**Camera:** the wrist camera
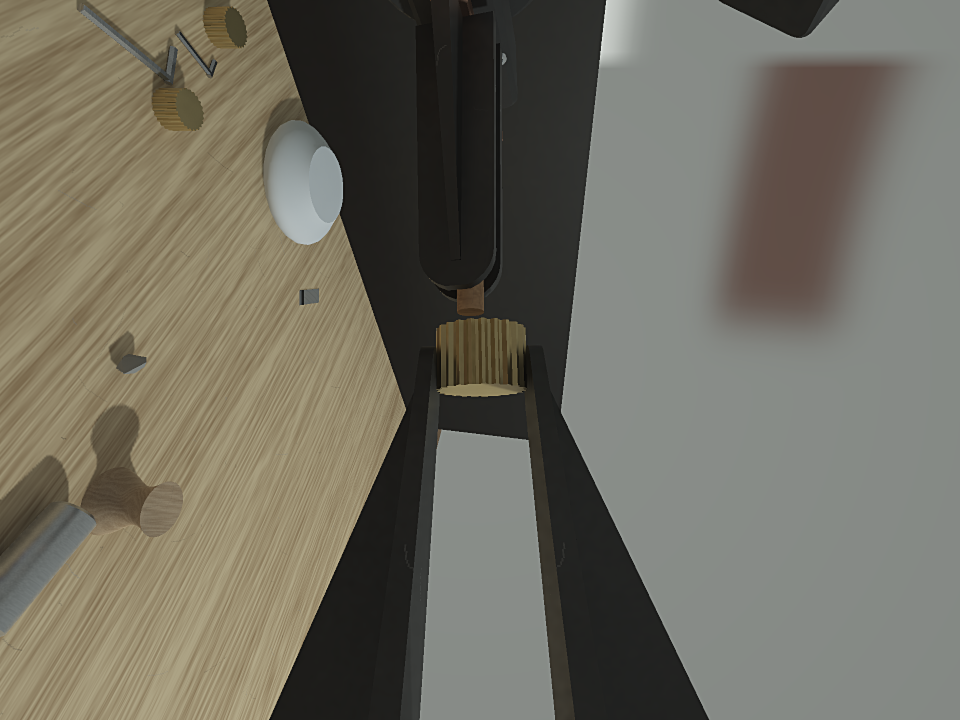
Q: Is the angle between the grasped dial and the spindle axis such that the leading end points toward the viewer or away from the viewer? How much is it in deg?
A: 0 degrees
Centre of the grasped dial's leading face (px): (480, 330)
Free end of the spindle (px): (470, 312)
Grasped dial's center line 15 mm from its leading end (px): (481, 378)
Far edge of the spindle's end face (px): (470, 316)
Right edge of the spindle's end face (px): (484, 312)
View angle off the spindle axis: 73 degrees
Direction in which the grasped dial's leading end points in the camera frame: [-0.02, -0.98, 0.21]
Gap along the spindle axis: 6.0 mm
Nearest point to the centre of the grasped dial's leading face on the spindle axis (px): (470, 330)
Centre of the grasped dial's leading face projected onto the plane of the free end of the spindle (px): (480, 312)
